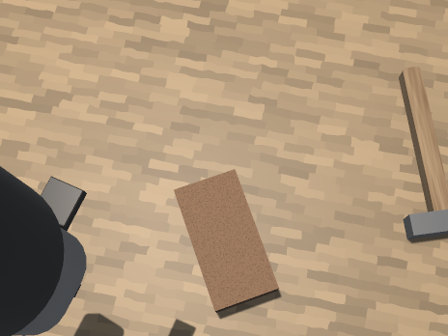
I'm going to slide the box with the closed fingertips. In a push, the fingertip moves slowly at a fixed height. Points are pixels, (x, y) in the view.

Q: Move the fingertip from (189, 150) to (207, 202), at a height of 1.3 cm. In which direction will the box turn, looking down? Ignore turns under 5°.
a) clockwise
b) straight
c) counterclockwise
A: b
